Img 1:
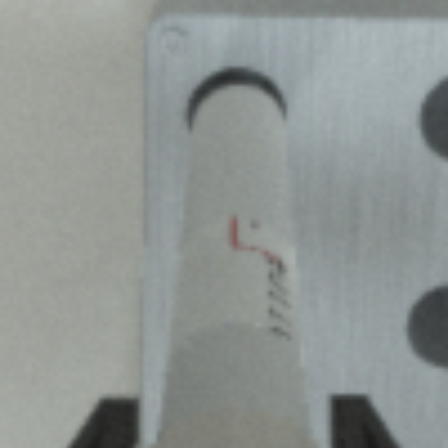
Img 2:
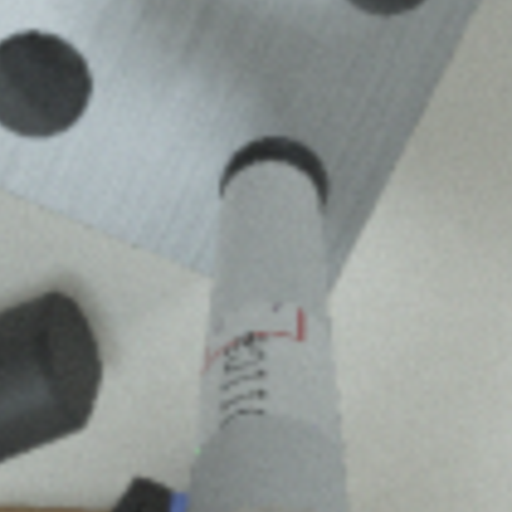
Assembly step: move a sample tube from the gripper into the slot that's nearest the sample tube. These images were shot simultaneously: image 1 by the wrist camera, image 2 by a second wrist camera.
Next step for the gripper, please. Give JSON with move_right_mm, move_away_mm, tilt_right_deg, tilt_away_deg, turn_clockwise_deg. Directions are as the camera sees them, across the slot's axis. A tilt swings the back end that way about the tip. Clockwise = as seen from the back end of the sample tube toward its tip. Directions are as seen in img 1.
{"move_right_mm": -0.4, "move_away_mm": 0.7, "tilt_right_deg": 0, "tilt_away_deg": 0, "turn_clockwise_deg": 0}
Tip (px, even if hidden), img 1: (238, 126)
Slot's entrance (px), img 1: (236, 114)
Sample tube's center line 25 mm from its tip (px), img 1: (238, 183)
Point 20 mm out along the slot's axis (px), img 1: (235, 157)
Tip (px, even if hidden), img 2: (270, 206)
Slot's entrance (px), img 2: (274, 188)
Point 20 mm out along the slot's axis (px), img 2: (274, 232)
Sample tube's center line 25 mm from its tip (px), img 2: (269, 267)
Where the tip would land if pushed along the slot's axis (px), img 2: (270, 191)
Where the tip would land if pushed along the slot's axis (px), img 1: (239, 111)
